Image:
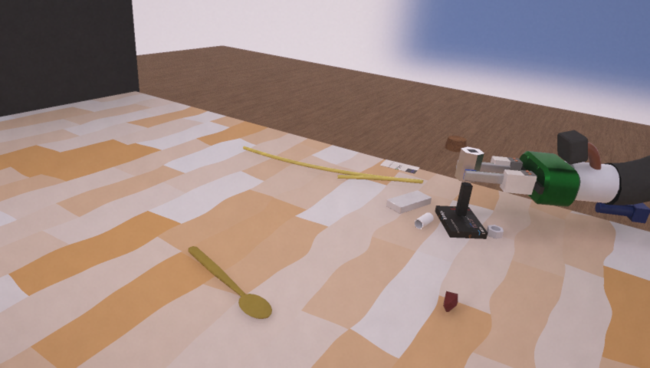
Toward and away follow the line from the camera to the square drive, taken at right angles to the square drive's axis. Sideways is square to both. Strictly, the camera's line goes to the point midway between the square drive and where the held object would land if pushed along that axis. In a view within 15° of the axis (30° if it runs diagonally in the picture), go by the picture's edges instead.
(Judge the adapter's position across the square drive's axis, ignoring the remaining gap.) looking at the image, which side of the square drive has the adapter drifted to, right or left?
left
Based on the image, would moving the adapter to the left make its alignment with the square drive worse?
Yes
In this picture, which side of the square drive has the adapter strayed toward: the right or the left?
It has strayed toward the left.
